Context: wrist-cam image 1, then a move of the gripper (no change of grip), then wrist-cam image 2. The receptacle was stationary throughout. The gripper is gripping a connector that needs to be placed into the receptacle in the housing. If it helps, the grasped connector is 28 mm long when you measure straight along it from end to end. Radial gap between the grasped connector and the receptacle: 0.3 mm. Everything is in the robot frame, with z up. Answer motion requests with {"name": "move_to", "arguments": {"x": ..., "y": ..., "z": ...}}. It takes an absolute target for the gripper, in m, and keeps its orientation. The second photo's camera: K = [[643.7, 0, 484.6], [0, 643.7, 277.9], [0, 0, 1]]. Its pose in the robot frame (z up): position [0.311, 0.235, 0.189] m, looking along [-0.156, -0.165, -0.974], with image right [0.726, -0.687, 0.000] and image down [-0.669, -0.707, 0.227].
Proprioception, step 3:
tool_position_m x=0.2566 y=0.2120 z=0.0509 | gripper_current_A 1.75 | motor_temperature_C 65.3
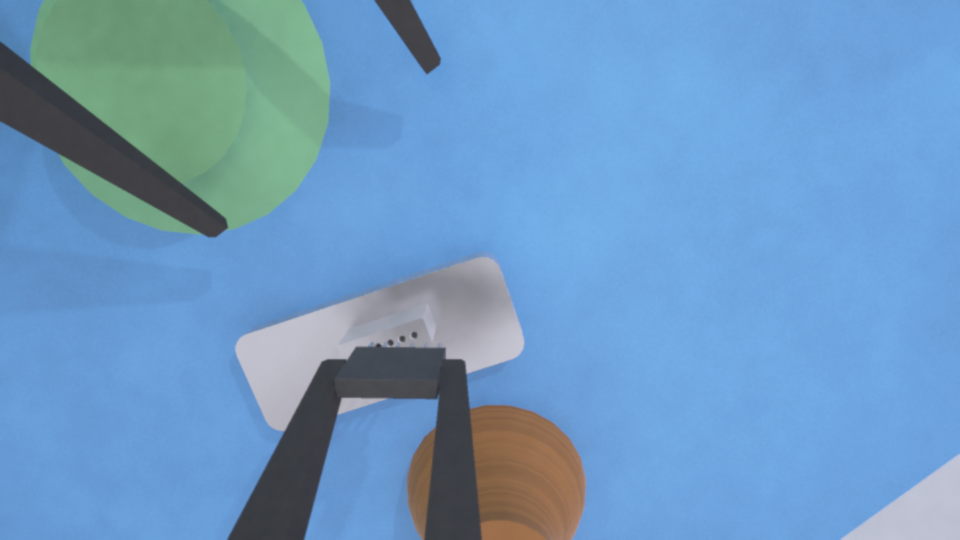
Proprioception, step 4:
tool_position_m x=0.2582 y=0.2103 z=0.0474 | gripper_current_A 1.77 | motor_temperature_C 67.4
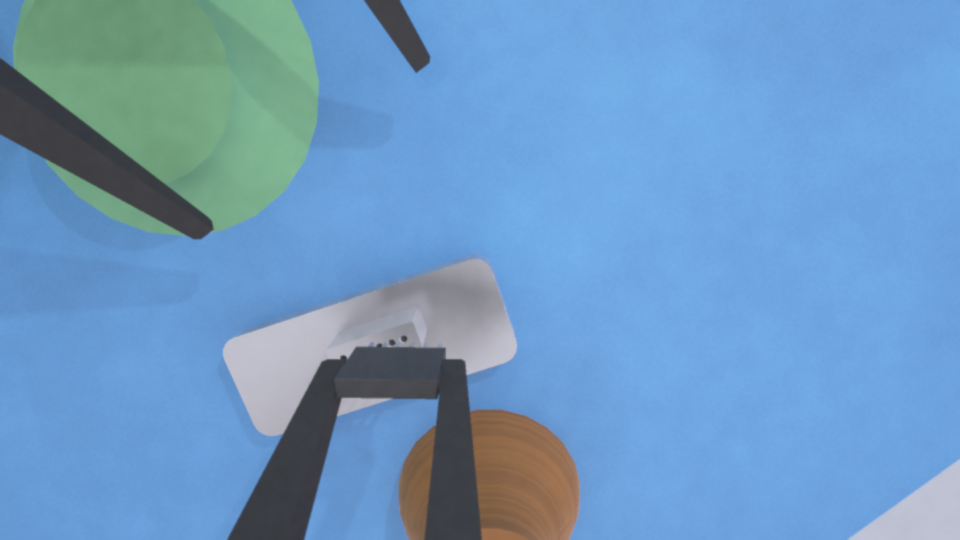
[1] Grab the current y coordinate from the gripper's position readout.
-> 0.2103 m

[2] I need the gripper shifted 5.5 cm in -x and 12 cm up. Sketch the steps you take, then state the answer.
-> Now at x=0.2582 y=0.2103 z=0.0474
Move by x=-0.0550 y=0.0000 z=0.1200
x: 0.2582 - 0.0550 = 0.2032
y: 0.2103 + 0.0000 = 0.2103
z: 0.0474 + 0.1200 = 0.1674
So: {"name": "move_to", "arguments": {"x": 0.2032, "y": 0.2103, "z": 0.1674}}

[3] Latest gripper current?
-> 1.77 A

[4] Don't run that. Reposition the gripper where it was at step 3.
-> {"name": "move_to", "arguments": {"x": 0.2566, "y": 0.2120, "z": 0.0509}}
